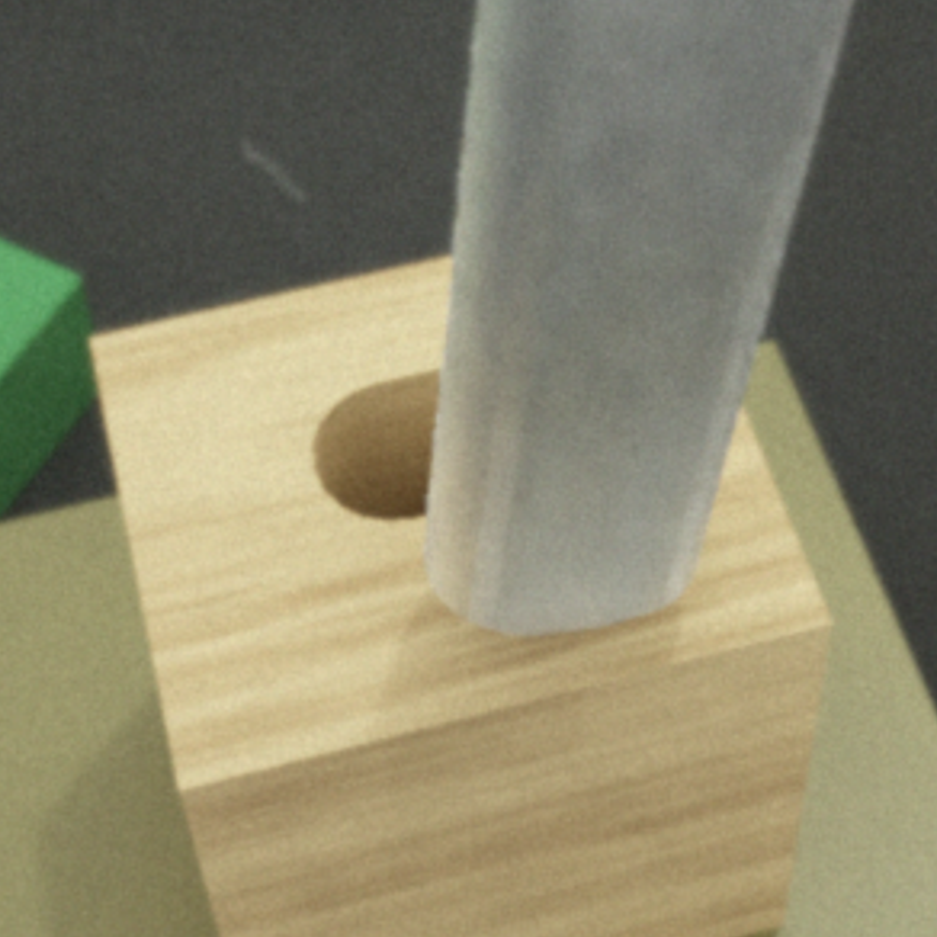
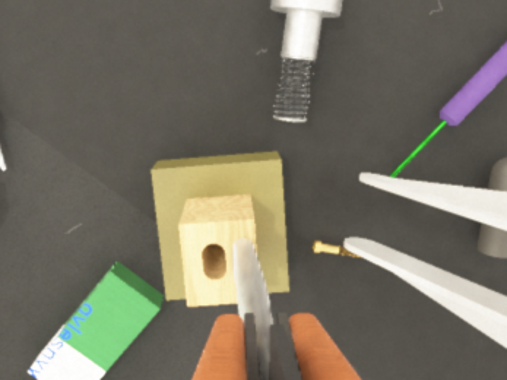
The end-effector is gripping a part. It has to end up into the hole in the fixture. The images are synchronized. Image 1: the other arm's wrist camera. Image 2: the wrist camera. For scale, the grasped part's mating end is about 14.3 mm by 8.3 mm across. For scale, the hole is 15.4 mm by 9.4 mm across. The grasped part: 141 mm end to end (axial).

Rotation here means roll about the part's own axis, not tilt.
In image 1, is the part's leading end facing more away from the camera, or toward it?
away
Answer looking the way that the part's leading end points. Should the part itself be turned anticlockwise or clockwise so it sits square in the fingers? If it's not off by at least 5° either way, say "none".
none
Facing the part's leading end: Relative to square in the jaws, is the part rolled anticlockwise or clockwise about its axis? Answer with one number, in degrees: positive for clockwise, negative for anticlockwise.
-1.6
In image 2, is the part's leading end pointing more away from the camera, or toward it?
away
